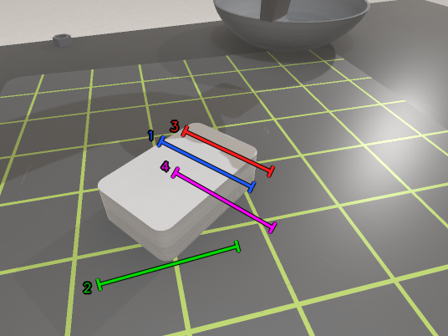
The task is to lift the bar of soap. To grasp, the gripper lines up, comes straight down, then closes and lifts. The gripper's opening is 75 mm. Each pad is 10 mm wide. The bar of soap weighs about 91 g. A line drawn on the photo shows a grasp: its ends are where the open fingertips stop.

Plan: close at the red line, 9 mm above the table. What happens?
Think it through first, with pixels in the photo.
Open fingertips: (184, 131) and (270, 171)
Way in: clear.
The fingers overlap it by 15 mm from their tips.
They only catch its edge, so the first finger pushes it aside.
Answer: A finger catches its edge, and pushes it aside.
